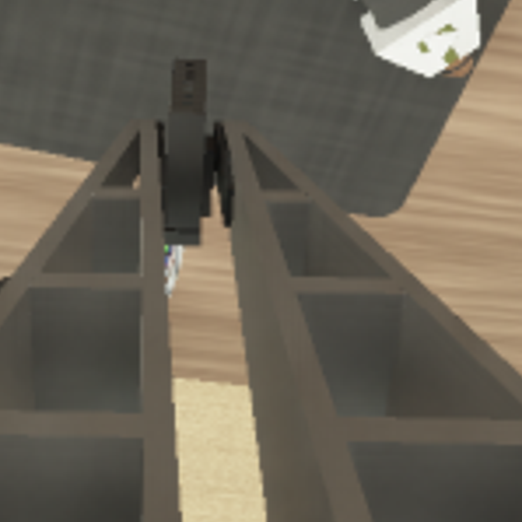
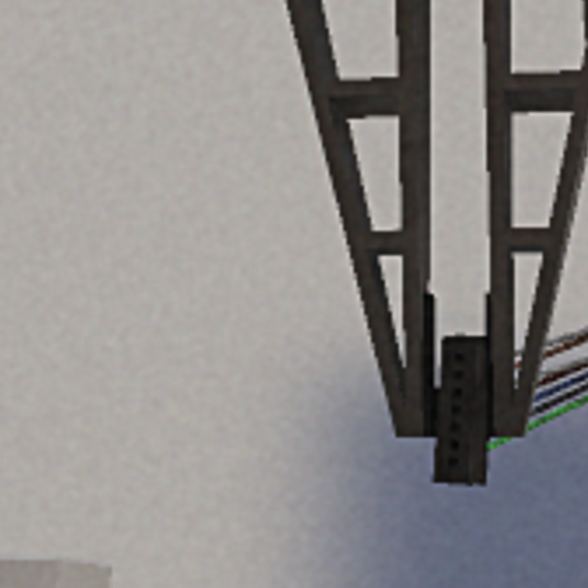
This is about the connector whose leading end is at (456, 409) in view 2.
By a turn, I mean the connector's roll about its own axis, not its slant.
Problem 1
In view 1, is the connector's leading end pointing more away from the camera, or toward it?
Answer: Toward
